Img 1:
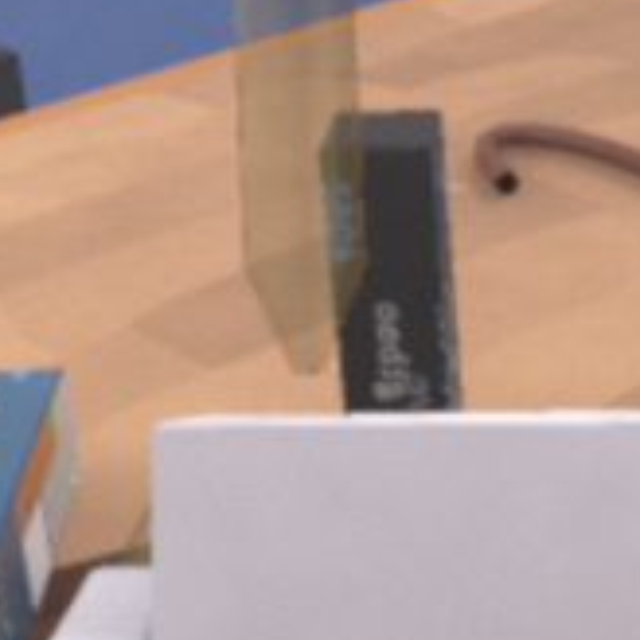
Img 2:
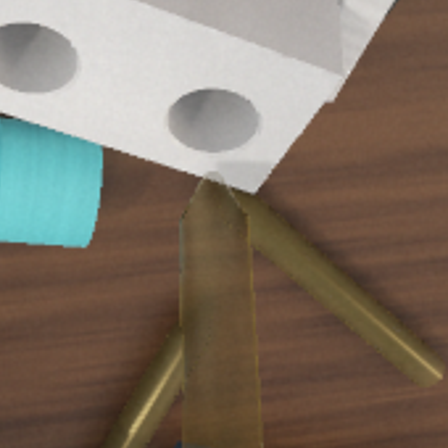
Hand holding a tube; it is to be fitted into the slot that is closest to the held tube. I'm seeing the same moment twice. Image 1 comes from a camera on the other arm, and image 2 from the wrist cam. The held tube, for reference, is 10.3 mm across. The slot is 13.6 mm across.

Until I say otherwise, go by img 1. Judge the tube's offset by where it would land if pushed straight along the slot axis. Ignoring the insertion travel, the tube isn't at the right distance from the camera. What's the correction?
Bring it closer to the camera.
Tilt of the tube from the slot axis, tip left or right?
Right
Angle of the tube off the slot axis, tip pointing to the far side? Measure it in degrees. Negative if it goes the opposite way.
+1.5
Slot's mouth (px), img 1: (340, 417)
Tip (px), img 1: (308, 373)
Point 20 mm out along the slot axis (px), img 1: (340, 175)
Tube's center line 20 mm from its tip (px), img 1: (299, 141)
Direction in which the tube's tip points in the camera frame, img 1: [0.04, 1.00, -0.03]
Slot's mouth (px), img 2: (212, 124)
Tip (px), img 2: (212, 176)
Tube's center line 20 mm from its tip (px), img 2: (216, 282)
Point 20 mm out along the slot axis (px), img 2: (211, 229)
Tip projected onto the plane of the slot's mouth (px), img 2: (212, 159)
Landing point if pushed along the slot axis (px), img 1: (308, 415)
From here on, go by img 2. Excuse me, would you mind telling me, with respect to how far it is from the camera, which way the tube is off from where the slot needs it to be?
Too far from the camera
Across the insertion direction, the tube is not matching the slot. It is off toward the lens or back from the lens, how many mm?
Back from the lens, 8 mm.
